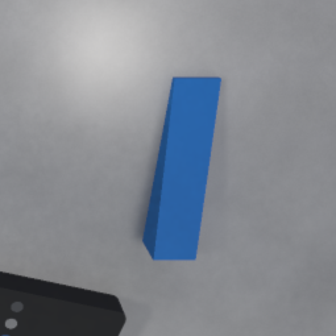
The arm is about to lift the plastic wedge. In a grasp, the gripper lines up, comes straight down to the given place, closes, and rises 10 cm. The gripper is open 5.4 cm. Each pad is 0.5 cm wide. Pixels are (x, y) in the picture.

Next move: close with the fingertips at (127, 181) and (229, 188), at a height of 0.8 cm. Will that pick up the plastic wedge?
Yes
